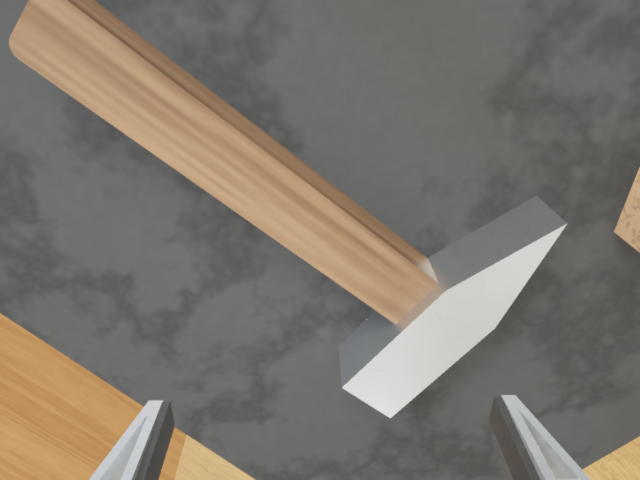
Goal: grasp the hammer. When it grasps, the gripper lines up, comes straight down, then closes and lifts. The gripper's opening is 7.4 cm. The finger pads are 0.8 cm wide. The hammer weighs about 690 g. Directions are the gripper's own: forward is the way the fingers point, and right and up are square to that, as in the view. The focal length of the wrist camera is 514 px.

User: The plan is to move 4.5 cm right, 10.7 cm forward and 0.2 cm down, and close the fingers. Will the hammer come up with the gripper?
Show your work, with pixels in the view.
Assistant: Open fingertips: (341, 225) and (516, 223)
Their height above the table: 1.0 cm
Way in: a finger hits the hammer at (533, 252).
Answer: No.

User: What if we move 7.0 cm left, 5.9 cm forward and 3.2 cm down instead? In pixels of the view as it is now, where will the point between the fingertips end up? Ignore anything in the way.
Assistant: (132, 358)

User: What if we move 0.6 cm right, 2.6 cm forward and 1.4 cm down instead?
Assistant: (349, 380)

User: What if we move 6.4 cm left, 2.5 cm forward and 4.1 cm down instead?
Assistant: (121, 453)
